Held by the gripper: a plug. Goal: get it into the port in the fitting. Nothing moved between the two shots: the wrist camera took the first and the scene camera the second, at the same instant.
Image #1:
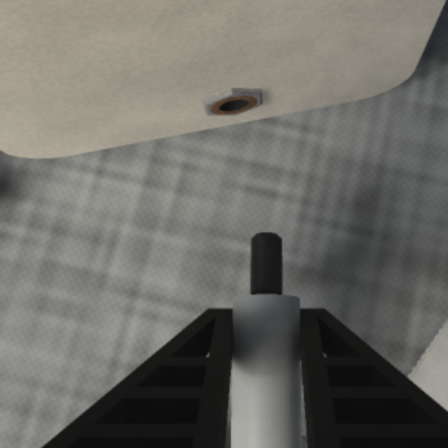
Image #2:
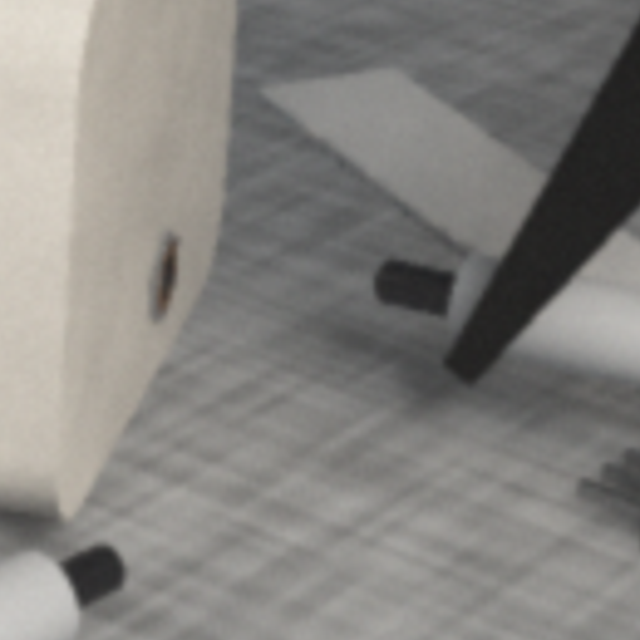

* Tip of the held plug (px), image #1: (266,234)
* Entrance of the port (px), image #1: (233,105)
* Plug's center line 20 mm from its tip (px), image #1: (266,353)
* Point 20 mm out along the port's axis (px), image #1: (254,207)
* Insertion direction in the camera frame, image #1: [-0.20, -0.93, 0.30]
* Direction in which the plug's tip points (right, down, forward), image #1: [0.00, -0.95, 0.31]
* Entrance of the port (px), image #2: (167,276)
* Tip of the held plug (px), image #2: (379,279)
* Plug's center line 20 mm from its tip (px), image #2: (535,314)
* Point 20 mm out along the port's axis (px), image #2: (329,300)
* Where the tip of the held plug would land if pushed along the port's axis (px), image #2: (171,249)
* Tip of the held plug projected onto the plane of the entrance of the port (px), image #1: (238,98)
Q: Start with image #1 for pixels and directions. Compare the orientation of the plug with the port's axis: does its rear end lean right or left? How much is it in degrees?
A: 11° left
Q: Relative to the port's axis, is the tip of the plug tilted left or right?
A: Right
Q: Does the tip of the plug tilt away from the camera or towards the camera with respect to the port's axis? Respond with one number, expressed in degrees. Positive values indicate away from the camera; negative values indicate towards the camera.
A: 1
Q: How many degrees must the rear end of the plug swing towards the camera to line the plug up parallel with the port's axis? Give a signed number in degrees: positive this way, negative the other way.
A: -1
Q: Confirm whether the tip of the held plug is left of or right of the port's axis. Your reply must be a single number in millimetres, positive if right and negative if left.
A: 1.1
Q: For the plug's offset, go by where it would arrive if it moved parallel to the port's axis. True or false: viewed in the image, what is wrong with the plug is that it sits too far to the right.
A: True
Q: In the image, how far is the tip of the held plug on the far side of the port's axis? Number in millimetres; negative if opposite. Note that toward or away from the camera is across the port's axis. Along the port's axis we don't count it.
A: -3.1
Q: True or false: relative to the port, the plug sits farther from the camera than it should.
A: False
